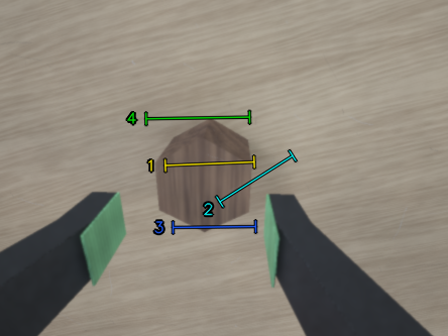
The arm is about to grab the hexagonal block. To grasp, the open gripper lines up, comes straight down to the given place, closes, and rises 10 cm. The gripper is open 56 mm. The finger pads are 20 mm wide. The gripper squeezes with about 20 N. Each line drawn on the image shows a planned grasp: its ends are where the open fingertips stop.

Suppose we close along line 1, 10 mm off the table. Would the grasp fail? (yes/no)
no
